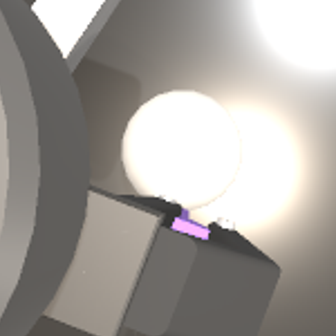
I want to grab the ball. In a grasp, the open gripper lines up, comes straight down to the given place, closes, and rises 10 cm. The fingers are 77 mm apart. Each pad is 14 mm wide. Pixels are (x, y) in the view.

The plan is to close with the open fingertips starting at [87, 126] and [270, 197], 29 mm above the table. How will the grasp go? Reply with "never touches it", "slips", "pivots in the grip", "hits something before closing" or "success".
success
